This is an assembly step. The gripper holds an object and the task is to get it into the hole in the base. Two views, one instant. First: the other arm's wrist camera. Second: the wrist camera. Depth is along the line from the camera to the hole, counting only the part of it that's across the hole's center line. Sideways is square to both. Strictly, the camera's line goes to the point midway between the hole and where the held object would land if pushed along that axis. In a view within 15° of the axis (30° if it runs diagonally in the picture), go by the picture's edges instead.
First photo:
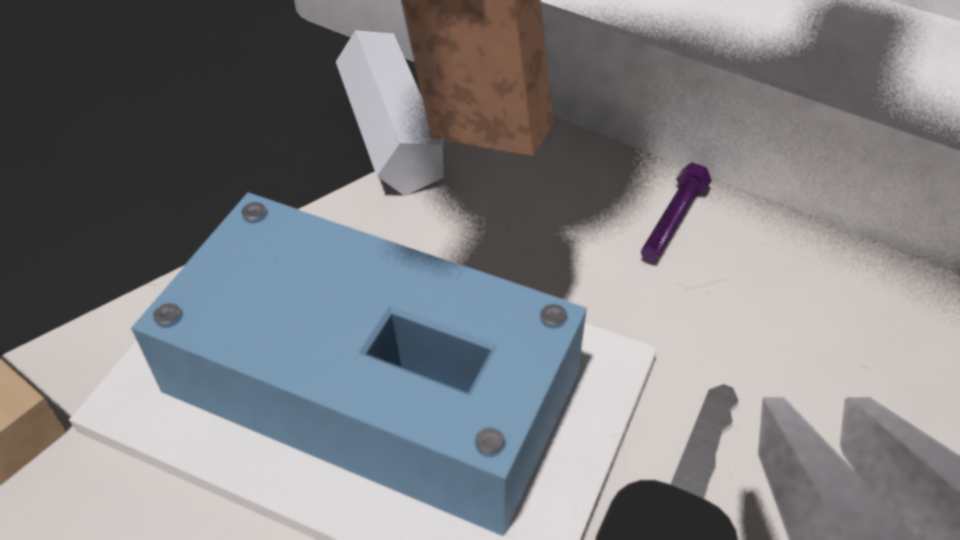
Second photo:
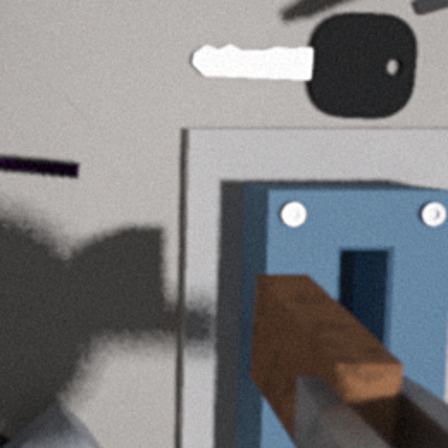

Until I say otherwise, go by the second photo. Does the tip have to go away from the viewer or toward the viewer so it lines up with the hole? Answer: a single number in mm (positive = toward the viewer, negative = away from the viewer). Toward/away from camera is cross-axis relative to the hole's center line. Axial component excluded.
-27

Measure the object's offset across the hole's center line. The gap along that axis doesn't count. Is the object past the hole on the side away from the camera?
No

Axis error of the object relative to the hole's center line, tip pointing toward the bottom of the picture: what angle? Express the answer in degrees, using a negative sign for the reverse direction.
-7.3

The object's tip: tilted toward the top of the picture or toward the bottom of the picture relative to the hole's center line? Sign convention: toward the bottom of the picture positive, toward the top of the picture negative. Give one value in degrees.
-7.3

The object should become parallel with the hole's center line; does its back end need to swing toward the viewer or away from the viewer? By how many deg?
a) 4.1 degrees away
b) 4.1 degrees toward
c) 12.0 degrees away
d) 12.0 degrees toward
b

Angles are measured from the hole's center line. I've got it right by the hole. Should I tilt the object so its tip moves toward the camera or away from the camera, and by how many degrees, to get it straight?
Tip away from the camera, 4.1°

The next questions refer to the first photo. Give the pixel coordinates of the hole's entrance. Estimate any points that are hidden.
(428, 349)

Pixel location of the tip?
(492, 135)

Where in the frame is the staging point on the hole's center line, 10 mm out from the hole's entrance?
(426, 318)

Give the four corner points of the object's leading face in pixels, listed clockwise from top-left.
(456, 116), (545, 130), (530, 155), (439, 139)

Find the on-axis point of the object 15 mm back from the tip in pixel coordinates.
(482, 70)

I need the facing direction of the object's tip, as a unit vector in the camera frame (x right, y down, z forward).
[0.14, 0.69, 0.71]

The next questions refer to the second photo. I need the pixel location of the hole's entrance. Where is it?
(363, 299)

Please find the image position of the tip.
(276, 323)

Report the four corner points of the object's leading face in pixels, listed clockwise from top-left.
(261, 278), (299, 278), (292, 367), (254, 367)

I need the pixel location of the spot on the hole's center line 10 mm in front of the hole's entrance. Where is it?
(380, 306)

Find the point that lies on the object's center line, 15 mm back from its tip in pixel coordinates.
(298, 350)

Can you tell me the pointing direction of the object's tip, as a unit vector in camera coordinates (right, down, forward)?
[0.00, -0.26, 0.97]

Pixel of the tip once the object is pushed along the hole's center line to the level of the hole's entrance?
(237, 295)

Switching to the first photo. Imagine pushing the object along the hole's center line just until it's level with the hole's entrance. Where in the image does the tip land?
(491, 249)
